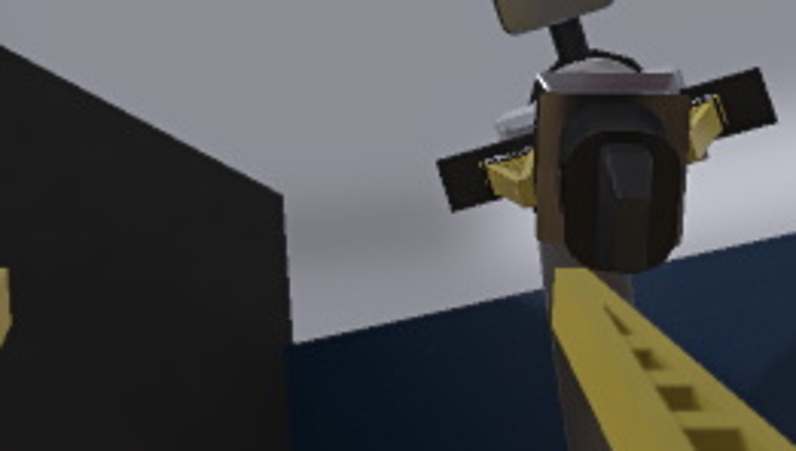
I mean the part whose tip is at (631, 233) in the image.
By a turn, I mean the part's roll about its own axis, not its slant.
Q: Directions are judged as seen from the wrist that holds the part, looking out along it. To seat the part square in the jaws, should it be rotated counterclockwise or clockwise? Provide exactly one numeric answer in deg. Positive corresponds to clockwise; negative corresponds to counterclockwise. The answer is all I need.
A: 19
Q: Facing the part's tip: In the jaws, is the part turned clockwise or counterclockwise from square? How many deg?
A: clockwise, 19°
